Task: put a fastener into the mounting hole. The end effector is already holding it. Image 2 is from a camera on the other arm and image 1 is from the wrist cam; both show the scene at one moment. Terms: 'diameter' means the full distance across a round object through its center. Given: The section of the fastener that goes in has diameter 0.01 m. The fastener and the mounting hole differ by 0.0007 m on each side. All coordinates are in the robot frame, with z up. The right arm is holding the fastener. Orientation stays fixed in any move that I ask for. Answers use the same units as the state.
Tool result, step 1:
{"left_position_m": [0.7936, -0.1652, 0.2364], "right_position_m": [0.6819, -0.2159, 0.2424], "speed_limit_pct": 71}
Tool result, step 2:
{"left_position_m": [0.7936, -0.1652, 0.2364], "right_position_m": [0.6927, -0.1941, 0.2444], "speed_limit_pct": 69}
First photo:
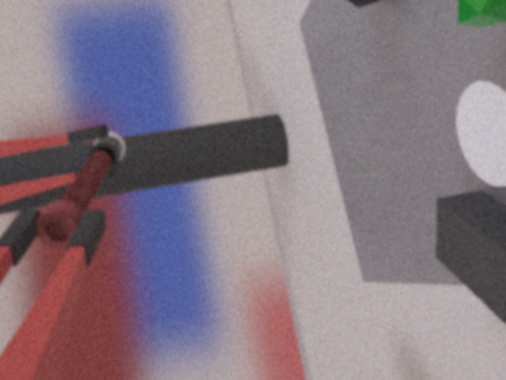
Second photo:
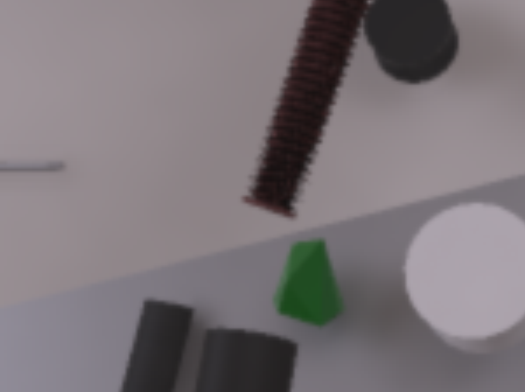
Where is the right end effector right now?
[0.6927, -0.1941, 0.2444]
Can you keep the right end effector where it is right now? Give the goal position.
[0.6927, -0.1941, 0.2444]
